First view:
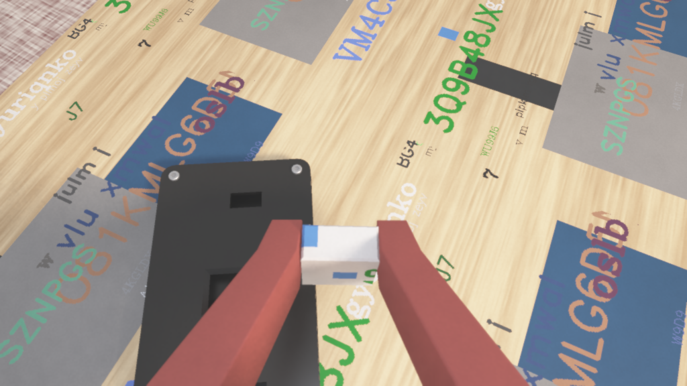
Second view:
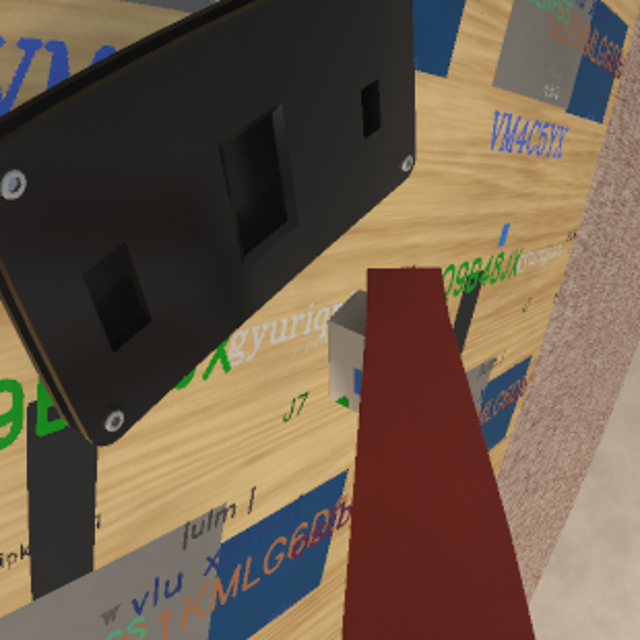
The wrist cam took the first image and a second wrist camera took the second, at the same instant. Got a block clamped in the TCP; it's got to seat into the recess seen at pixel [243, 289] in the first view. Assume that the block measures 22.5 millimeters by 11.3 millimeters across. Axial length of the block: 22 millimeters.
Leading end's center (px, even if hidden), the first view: (337, 269)
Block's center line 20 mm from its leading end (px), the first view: (340, 244)
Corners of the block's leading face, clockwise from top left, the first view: (305, 254), (368, 256), (369, 284), (304, 283)
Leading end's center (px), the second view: (342, 344)
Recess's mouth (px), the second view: (261, 188)
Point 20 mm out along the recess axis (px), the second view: (347, 218)
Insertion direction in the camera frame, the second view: [-0.83, -0.36, 0.42]
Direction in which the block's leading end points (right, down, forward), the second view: [-0.86, -0.37, 0.36]
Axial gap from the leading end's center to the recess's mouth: 15 mm
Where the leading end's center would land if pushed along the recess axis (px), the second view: (285, 318)
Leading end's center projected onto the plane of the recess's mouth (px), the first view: (337, 283)
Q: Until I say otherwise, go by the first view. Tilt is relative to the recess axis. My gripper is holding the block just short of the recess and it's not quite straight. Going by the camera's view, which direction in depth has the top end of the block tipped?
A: Away from the camera
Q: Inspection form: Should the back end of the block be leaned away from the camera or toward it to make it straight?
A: The back end should be leaned 2° toward the camera.
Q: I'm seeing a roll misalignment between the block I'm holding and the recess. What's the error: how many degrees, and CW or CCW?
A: 4° CW
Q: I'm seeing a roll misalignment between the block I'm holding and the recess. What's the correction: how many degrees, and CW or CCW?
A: 4° CCW
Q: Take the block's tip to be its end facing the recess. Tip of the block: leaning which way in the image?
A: Left
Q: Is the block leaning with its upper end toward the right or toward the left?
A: Its upper end is leaning toward the right.
